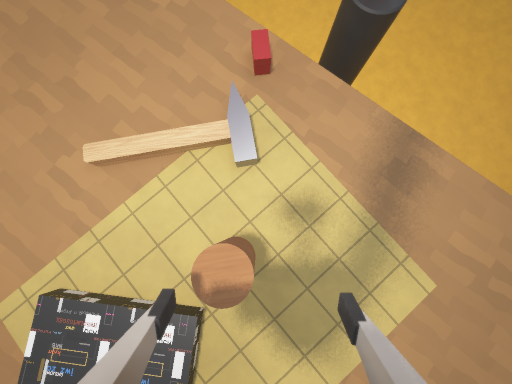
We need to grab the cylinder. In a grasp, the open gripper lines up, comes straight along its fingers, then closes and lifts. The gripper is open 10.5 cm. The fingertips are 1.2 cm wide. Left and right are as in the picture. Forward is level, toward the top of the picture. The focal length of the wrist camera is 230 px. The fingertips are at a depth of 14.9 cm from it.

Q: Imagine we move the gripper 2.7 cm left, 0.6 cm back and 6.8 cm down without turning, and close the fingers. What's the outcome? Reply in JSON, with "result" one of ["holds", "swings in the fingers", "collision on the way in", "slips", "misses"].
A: {"result": "holds"}

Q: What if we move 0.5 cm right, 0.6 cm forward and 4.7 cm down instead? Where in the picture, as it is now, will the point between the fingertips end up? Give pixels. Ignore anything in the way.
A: (263, 274)

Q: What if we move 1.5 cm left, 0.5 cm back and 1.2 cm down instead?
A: (234, 302)

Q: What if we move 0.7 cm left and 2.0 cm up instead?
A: (244, 310)

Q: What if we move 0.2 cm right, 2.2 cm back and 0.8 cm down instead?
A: (260, 330)
